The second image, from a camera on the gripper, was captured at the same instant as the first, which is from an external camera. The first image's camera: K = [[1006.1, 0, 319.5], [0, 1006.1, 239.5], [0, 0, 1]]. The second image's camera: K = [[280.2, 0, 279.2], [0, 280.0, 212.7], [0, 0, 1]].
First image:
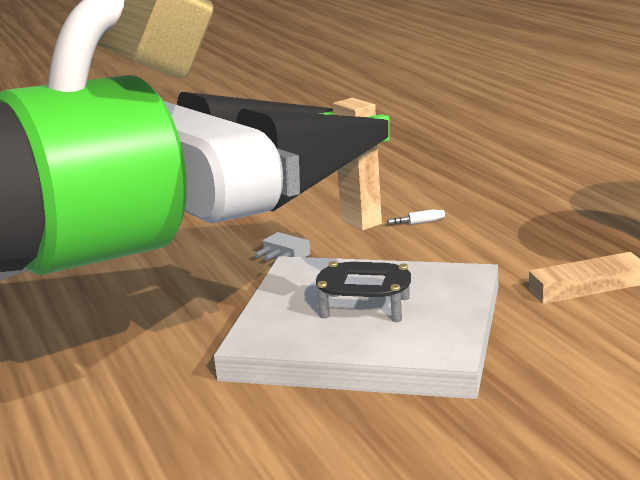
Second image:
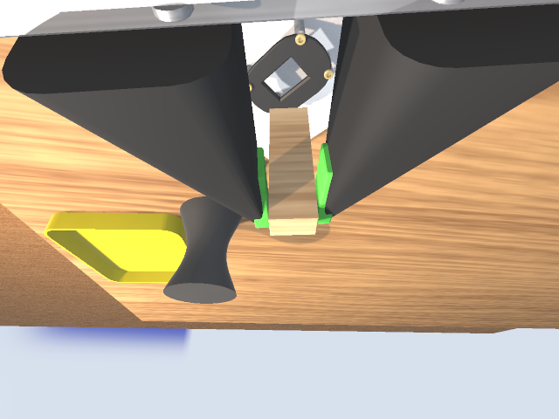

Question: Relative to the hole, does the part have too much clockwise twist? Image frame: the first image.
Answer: Yes.
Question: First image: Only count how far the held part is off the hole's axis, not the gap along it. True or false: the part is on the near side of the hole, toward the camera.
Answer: False
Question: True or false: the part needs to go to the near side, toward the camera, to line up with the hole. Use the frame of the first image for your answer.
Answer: True
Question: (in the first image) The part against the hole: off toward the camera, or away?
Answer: away
